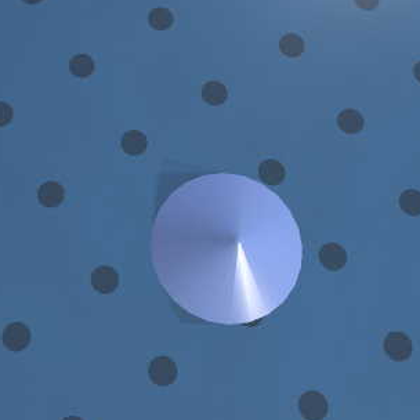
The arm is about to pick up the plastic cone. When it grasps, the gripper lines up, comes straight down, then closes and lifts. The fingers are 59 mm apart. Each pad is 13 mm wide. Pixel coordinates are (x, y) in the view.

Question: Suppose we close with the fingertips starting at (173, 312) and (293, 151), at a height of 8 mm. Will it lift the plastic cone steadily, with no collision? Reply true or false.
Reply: false
